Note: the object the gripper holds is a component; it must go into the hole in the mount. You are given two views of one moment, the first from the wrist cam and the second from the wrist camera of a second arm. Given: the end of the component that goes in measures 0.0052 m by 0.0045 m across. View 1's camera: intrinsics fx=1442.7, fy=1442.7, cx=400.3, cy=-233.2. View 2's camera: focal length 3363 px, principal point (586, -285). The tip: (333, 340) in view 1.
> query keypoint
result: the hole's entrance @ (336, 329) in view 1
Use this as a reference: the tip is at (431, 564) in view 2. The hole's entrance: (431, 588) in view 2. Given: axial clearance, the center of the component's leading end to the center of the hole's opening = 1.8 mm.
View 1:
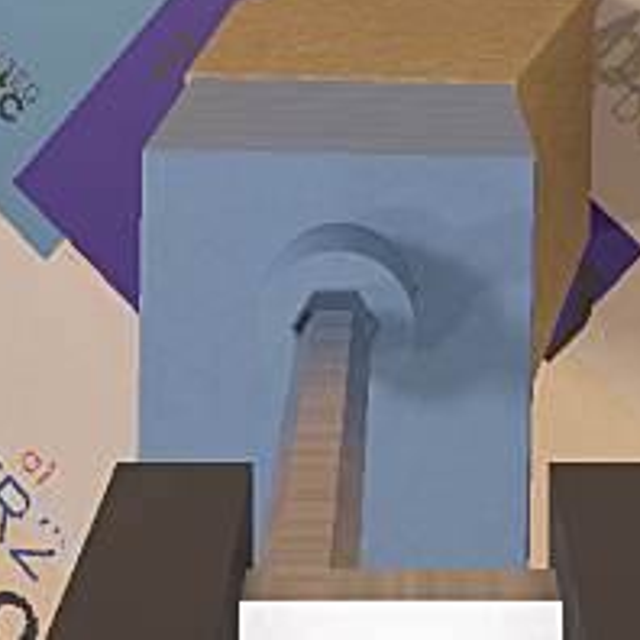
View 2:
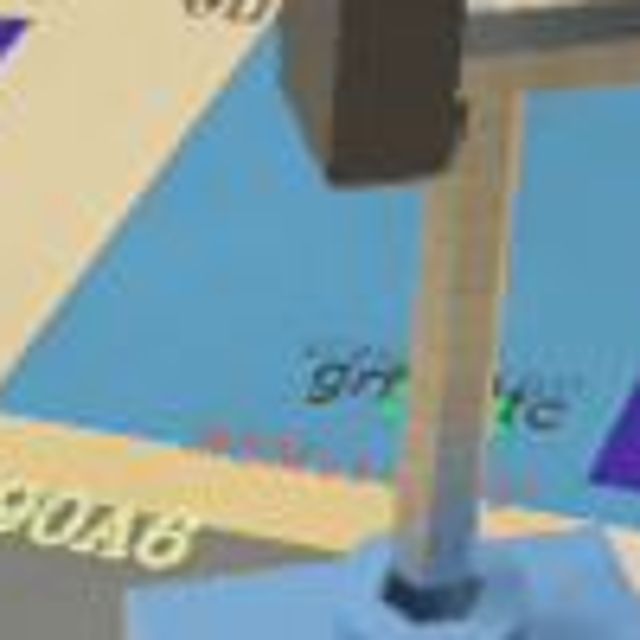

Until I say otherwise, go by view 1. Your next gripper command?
It's lined up and straight, so slide it straight in.
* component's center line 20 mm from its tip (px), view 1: (317, 482)
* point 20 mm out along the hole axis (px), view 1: (321, 465)
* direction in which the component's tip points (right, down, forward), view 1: [0.00, 0.00, 1.00]
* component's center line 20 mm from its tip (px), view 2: (460, 275)
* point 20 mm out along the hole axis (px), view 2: (459, 302)
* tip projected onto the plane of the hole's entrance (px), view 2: (429, 589)
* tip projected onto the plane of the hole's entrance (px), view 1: (335, 330)
